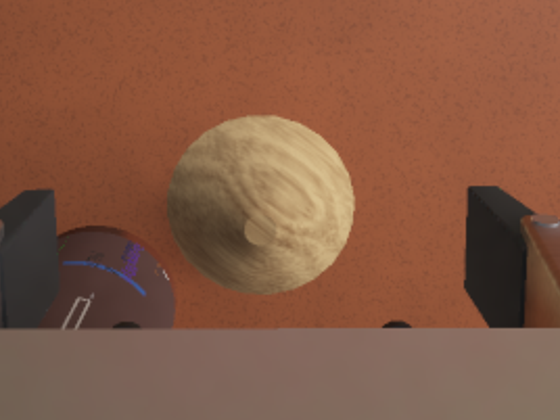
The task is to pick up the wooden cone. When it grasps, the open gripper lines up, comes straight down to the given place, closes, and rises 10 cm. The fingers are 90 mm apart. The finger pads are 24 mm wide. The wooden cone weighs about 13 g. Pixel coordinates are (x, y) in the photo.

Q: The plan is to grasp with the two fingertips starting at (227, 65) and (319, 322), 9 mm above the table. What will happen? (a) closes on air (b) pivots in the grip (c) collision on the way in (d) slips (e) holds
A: d
